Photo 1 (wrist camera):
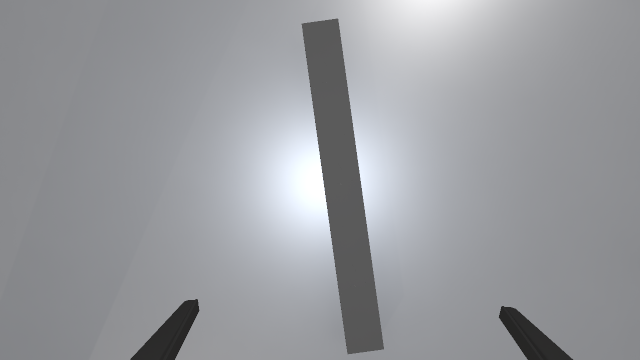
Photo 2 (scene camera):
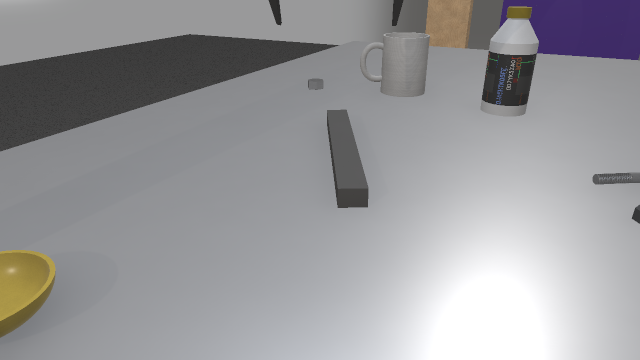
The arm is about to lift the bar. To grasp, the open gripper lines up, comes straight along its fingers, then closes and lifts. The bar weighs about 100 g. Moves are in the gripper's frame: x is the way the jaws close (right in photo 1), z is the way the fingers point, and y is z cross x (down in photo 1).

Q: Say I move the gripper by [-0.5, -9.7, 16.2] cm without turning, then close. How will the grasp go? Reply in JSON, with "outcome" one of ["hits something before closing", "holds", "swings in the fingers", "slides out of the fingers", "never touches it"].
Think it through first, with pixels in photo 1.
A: Open fingertips: [259, 28] and [402, 31]
Their height above the table: 2.4 cm
Way in: clear.
Between the pads: nothing. They close 0.5 cm short of it.
Answer: {"outcome": "never touches it"}
